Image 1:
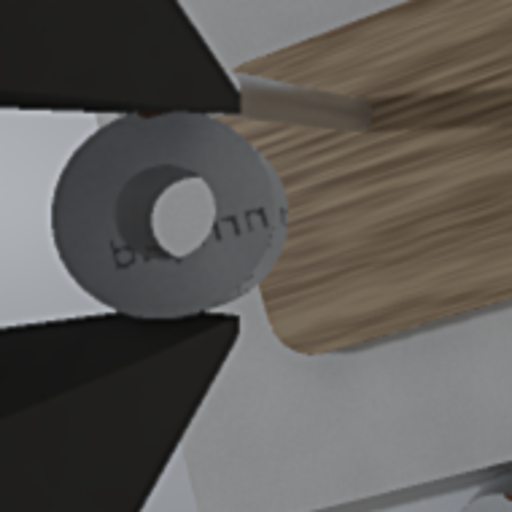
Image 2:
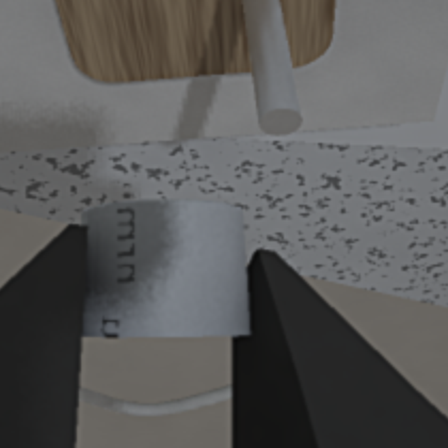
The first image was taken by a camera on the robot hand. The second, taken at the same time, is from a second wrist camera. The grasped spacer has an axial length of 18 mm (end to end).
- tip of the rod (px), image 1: (219,92)
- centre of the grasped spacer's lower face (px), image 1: (195,218)
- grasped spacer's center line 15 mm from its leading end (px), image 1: (170,213)
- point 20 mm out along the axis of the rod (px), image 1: (132,78)
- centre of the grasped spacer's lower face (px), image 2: (162,211)
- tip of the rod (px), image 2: (280,122)
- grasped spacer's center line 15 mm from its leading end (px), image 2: (163,315)
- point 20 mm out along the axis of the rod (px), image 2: (297,228)
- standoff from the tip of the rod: 0.015 m
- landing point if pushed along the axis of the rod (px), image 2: (161,133)
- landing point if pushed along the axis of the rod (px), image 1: (256,214)
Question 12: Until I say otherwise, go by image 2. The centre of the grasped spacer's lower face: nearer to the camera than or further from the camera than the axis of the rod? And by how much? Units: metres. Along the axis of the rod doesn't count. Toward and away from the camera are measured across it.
further, 0.001 m
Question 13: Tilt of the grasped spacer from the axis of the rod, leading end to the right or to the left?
right
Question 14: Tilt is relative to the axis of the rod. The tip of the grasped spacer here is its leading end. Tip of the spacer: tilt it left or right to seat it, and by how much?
Left by 2°
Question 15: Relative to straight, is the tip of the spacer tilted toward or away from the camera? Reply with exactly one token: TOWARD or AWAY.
TOWARD
